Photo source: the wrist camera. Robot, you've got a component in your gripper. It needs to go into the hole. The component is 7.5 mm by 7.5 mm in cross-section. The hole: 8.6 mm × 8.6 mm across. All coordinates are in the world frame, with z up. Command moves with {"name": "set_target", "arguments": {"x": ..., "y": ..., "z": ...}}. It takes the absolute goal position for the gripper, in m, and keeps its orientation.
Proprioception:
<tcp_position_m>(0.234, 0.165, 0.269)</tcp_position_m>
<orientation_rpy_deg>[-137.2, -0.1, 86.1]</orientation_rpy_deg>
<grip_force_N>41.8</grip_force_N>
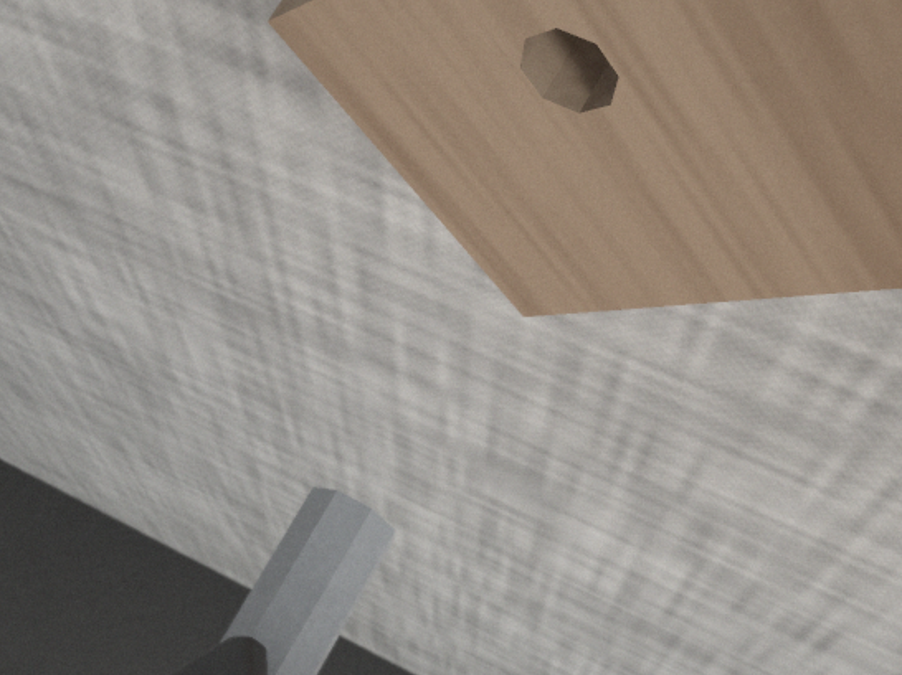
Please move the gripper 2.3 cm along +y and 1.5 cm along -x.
{"name": "set_target", "arguments": {"x": 0.219, "y": 0.188, "z": 0.269}}
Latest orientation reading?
[-137.2, -0.1, 86.1]
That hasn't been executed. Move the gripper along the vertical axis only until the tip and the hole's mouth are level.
{"name": "set_target", "arguments": {"x": 0.234, "y": 0.165, "z": 0.226}}
